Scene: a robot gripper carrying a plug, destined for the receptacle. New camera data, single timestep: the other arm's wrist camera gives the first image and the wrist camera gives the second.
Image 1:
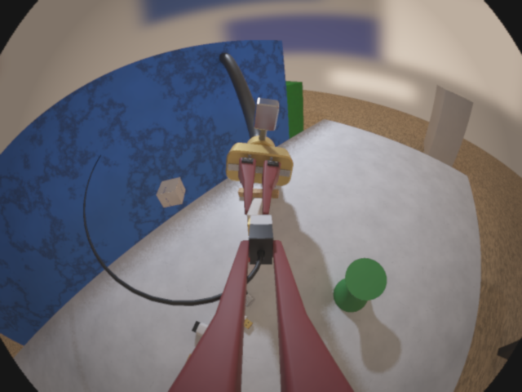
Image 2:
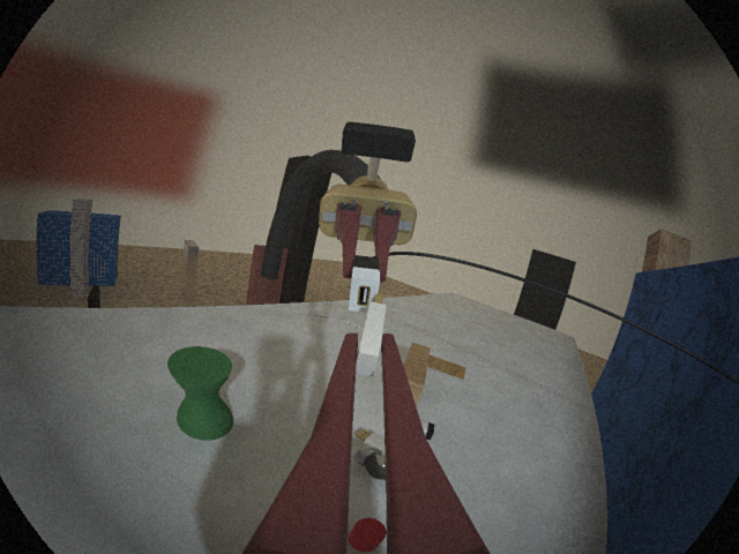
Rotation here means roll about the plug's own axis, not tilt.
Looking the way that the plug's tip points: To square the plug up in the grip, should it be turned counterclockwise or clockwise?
counterclockwise
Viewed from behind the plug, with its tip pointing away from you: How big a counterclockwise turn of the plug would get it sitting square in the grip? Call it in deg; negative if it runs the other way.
9
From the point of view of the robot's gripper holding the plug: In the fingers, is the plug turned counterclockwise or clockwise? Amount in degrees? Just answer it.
9° clockwise
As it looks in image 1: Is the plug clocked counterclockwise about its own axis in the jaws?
yes
